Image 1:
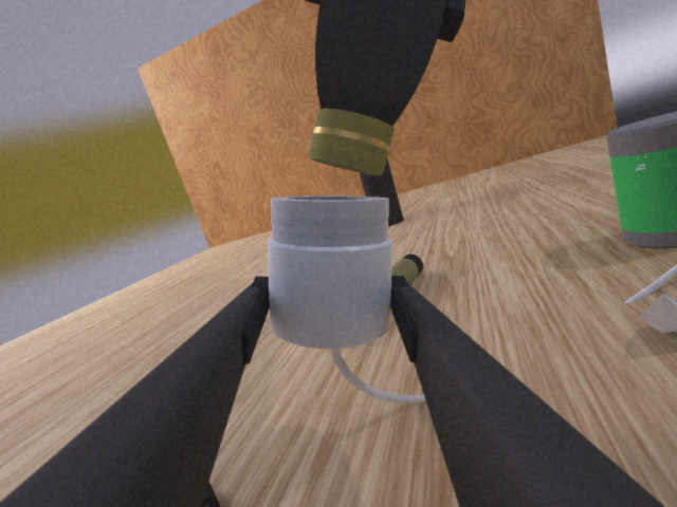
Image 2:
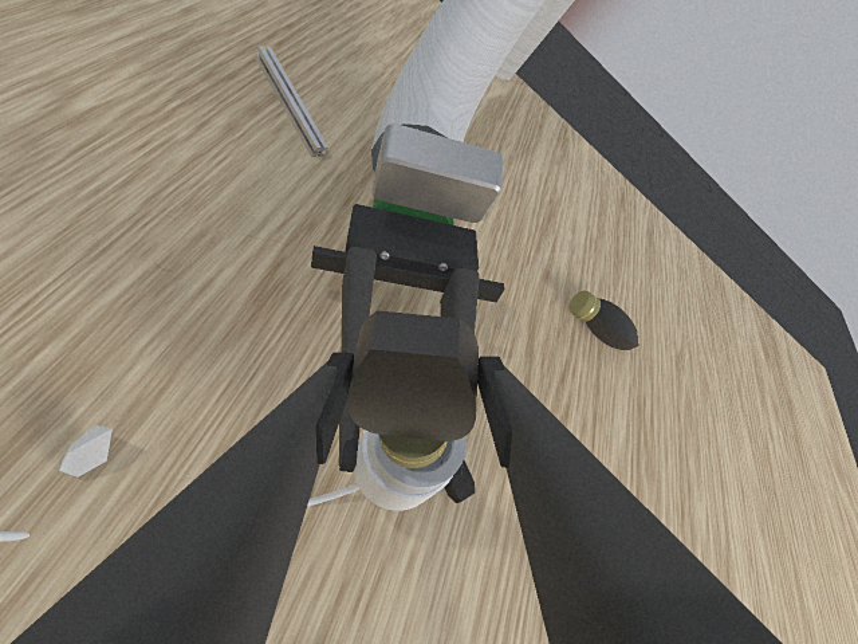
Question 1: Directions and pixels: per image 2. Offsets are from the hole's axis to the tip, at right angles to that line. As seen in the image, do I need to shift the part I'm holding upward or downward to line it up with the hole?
upward
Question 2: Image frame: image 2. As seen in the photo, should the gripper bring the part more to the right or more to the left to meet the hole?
It should bring it more to the right.
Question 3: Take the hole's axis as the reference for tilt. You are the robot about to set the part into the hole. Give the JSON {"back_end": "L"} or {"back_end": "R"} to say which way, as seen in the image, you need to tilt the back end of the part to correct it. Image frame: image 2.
{"back_end": "R"}
